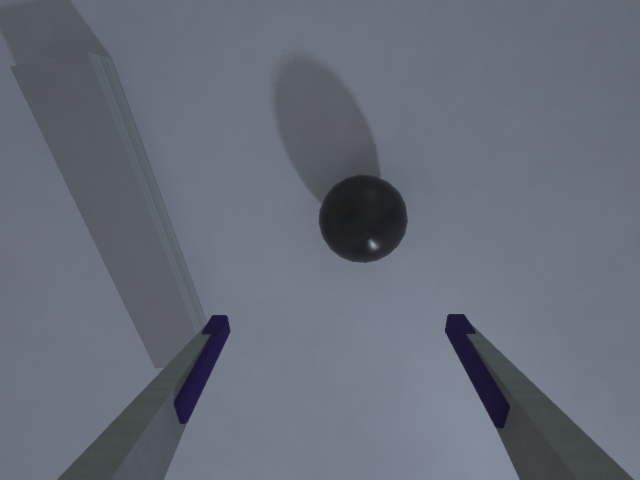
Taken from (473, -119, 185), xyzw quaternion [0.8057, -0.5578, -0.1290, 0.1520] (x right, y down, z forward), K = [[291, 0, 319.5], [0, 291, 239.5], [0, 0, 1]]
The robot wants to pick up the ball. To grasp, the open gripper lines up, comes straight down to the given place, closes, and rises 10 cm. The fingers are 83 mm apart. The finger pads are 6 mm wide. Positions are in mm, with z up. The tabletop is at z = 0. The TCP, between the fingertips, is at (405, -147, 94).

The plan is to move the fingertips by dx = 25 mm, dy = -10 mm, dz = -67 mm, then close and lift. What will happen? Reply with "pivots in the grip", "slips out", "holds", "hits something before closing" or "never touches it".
holds

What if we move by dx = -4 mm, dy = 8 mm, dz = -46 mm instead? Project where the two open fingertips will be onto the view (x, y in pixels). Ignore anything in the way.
(241, 269) and (396, 267)

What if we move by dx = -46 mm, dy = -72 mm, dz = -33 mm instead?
(349, 383) and (496, 384)

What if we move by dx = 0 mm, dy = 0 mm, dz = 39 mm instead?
(182, 419) and (501, 423)

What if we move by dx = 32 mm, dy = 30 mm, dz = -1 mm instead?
(167, 224) and (412, 219)

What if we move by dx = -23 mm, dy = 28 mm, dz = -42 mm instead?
(195, 288) and (348, 287)

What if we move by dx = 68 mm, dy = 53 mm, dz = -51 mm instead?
(187, 100) and (373, 92)

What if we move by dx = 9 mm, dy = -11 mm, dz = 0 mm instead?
(262, 313) and (484, 312)
